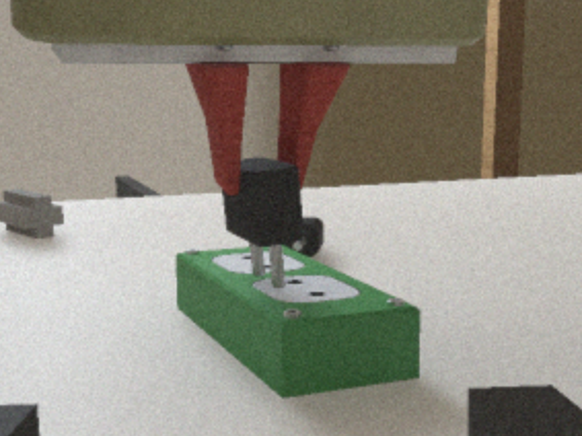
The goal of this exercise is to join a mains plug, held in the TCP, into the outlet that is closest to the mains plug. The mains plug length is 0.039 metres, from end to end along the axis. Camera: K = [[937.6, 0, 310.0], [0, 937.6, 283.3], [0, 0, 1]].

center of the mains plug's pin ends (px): x=268, y=281
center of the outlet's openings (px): x=305, y=287
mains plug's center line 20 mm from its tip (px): x=263, y=222
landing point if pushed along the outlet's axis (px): x=268, y=284
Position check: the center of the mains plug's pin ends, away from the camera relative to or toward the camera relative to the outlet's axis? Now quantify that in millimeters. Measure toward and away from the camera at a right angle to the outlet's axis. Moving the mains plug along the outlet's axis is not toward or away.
Hard to tell from this view: probably between 3 mm away and 15 mm away. I'd look again from closer, or from another side.
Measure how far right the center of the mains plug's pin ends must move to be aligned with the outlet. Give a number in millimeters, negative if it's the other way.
12
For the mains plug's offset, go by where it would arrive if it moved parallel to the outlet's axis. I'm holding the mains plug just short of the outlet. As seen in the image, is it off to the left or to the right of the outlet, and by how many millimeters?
To the left, 12 mm
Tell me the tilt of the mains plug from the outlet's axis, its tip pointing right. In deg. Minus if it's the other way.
4
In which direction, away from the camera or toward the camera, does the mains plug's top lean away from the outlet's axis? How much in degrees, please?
2° toward
